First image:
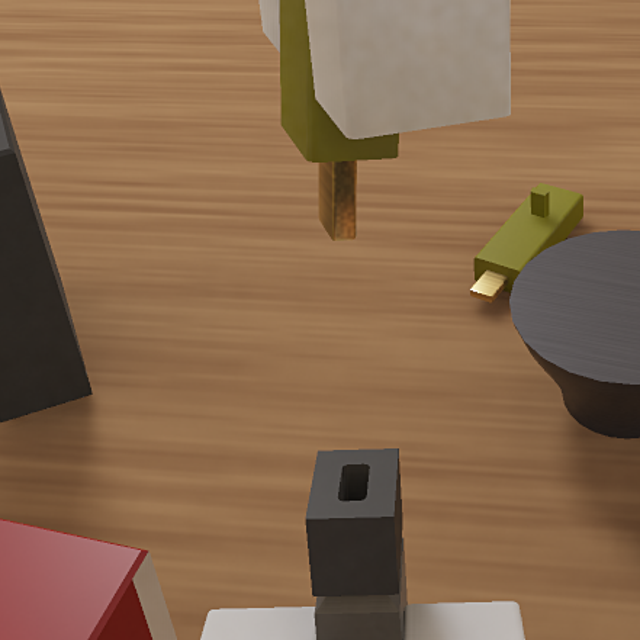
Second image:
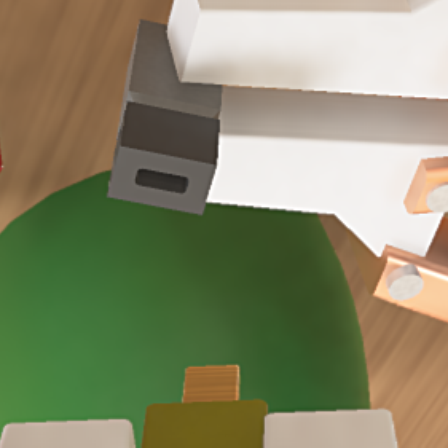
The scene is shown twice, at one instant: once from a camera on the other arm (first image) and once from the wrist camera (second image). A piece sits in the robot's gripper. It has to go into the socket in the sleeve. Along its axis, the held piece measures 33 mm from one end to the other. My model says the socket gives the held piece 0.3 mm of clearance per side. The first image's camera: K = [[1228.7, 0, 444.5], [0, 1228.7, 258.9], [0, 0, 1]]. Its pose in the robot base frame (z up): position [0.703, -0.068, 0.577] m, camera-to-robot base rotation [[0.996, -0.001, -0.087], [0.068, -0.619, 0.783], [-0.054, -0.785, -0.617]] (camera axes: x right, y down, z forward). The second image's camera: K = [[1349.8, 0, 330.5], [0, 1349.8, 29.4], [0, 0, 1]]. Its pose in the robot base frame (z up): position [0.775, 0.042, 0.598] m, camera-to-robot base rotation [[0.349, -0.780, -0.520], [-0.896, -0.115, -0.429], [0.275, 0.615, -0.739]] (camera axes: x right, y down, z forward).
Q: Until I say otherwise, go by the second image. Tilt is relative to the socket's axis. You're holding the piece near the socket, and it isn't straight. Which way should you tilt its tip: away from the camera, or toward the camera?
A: toward
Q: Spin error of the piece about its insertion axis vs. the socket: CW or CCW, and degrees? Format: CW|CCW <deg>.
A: CCW 17.8
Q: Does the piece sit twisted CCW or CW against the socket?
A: It sits twisted 17.8° CCW.
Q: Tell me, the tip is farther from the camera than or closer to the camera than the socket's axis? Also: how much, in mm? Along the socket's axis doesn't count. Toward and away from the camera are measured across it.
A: Farther, 0.2 mm
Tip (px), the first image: (336, 229)
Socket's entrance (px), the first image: (354, 482)
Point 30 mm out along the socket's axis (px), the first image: (327, 119)
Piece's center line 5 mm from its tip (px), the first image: (337, 158)
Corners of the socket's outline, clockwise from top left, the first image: (342, 464), (370, 463), (366, 500), (337, 501)
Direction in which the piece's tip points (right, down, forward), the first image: [-0.04, 0.93, 0.36]
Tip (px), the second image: (213, 372)
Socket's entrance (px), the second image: (161, 181)
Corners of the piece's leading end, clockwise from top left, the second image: (185, 366), (239, 364), (240, 378), (187, 380)
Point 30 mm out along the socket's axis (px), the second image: (134, 423)
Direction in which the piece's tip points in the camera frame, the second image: [-0.02, -0.50, 0.87]
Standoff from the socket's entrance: 24.1 mm
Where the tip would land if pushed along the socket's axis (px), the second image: (223, 186)
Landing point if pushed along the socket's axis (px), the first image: (358, 526)
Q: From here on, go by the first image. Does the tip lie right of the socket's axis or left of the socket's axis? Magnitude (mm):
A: Right, 0.1 mm
